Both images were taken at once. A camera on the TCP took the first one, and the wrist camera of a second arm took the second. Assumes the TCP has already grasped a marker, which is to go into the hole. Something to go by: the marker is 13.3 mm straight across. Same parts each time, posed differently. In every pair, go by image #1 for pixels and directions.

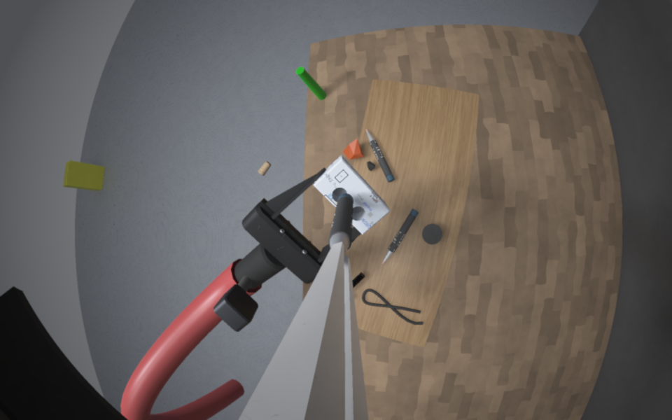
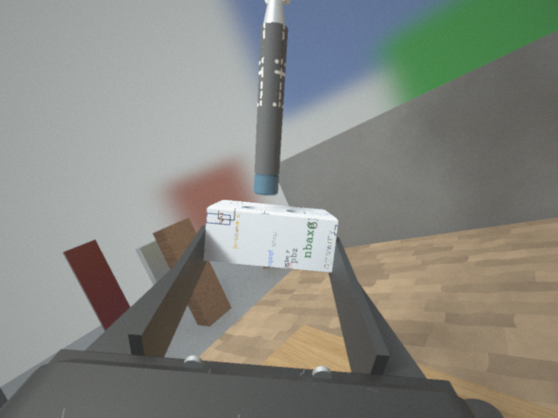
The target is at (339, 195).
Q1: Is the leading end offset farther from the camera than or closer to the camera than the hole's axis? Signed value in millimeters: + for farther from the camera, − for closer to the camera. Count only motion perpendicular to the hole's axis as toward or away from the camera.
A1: 3.0

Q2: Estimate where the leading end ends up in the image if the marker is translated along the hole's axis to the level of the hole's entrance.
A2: (345, 197)

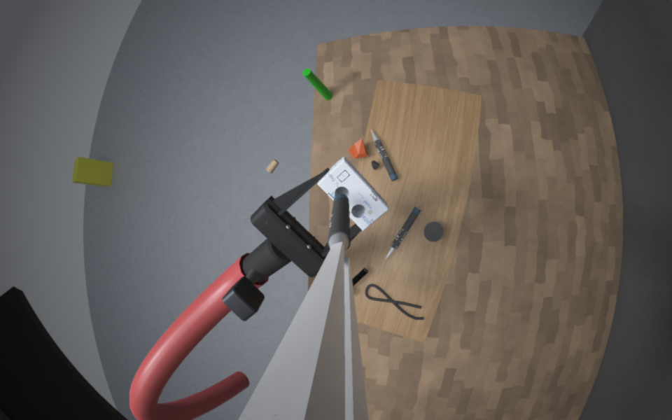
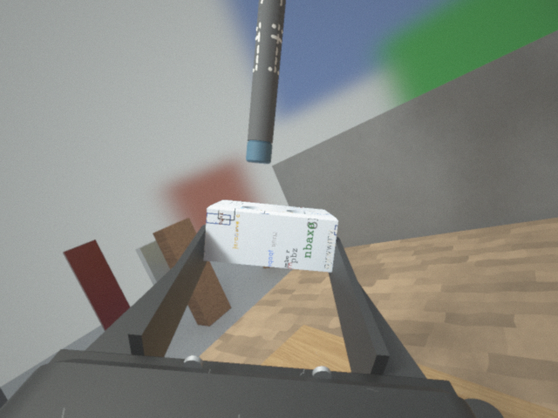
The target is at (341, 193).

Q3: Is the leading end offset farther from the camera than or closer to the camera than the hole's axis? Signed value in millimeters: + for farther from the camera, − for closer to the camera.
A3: 0.0

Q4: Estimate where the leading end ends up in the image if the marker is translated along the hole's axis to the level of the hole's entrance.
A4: (341, 193)

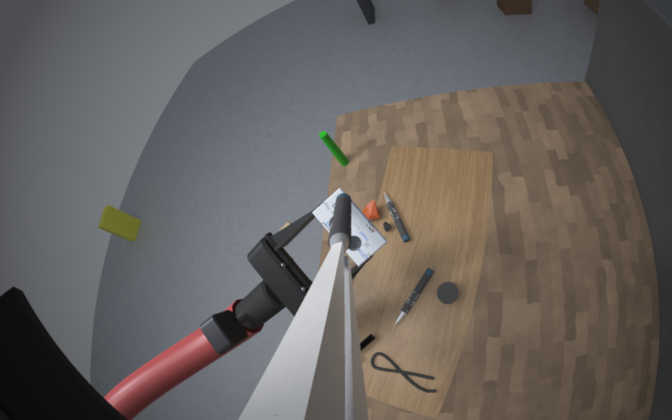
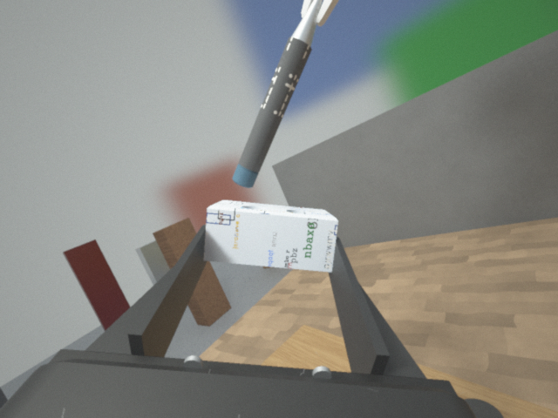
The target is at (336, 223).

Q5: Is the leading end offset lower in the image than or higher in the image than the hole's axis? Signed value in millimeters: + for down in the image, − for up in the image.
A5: -20.2

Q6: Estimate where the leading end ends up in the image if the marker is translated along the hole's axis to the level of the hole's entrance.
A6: (345, 200)

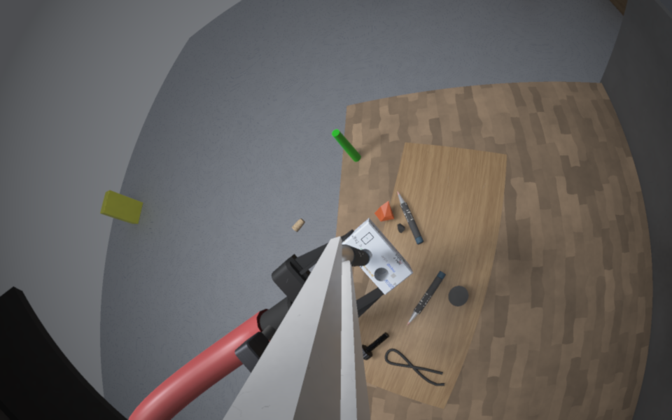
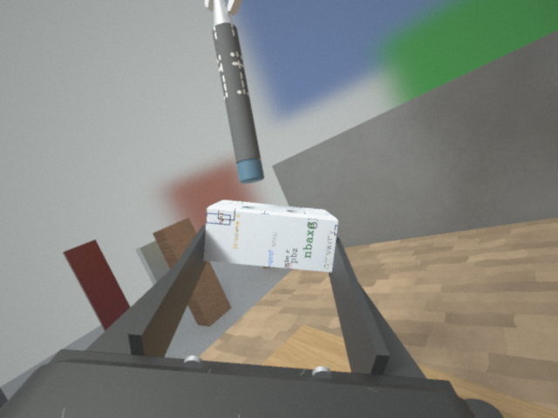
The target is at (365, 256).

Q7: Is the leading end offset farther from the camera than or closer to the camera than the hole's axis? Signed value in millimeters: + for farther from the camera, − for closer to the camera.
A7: -1.3

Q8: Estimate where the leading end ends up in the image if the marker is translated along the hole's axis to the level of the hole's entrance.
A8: (363, 254)
